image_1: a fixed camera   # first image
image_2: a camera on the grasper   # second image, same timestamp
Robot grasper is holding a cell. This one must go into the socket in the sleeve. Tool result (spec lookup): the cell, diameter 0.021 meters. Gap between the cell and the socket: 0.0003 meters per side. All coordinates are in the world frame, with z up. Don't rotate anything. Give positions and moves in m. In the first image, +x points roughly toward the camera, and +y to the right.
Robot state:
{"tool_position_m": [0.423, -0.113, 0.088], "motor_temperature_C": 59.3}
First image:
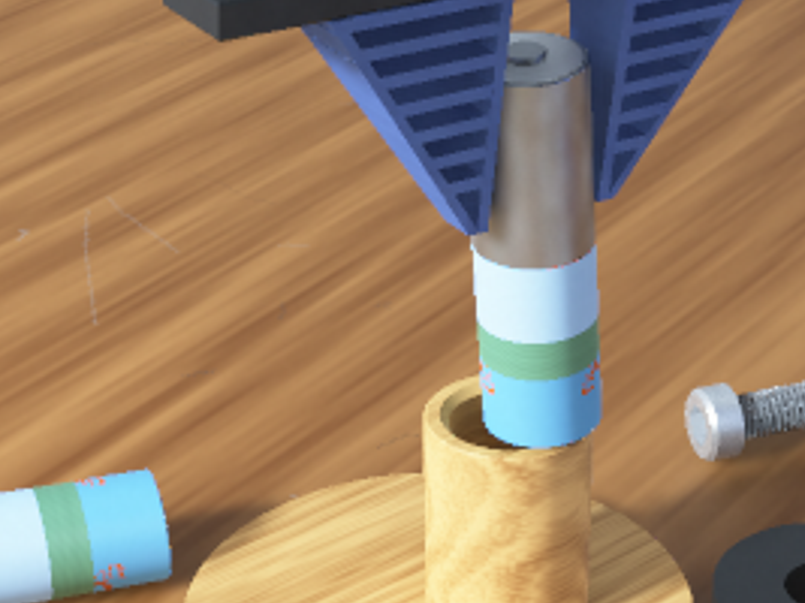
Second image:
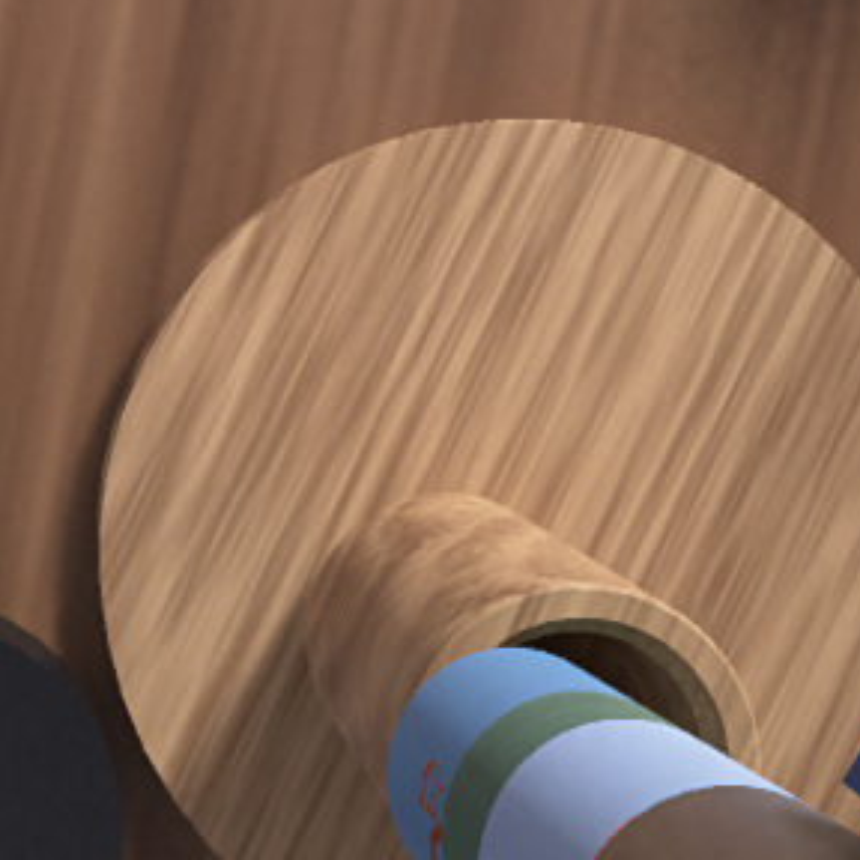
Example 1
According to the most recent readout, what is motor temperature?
59.3 C
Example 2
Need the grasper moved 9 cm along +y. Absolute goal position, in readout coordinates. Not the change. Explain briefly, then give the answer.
Now at [0.423, -0.113, 0.088]
Move by [0.000, 0.090, 0.000]
x: 0.423 + 0.000 = 0.423
y: -0.113 + 0.090 = -0.023
z: 0.088 + 0.000 = 0.088
Final answer: [0.423, -0.023, 0.088]
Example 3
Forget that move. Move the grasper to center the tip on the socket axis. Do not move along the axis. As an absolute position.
[0.422, -0.119, 0.088]
